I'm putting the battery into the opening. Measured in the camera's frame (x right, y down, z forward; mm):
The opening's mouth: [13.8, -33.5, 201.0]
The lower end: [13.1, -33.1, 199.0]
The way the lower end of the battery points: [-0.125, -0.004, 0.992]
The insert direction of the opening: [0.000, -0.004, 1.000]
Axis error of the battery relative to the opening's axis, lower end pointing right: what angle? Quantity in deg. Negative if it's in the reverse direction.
-7
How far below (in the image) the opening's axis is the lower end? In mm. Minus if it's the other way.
0.5
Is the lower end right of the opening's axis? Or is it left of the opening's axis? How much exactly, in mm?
left, 0.7 mm
